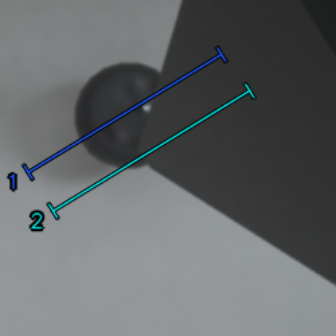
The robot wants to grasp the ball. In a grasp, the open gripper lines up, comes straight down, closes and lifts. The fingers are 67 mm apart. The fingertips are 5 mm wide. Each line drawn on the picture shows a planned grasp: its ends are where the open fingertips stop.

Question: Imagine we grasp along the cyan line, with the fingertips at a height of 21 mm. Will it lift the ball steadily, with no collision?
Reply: No
